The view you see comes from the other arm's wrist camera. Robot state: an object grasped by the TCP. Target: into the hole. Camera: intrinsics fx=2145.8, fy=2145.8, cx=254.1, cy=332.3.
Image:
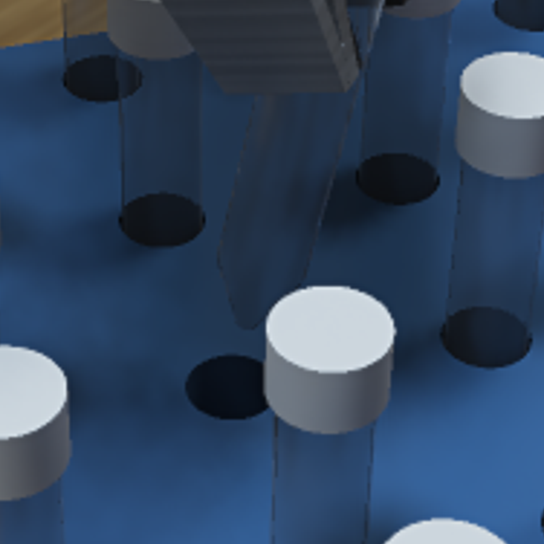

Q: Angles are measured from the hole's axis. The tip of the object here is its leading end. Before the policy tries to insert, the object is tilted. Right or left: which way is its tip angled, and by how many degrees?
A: Left, 10 degrees
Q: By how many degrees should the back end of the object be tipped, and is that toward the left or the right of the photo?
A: 10°, toward the left.
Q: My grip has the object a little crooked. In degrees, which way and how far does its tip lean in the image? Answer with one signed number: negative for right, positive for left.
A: 10°
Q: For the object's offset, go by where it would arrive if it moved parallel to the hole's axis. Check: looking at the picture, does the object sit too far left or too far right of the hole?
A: Too far right
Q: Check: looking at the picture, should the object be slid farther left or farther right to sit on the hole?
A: Farther left
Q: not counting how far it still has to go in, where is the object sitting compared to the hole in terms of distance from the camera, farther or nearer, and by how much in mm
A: nearer, 0.9 mm
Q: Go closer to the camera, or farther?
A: Farther.
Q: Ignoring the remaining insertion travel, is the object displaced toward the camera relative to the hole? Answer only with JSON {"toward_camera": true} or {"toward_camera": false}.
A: {"toward_camera": true}
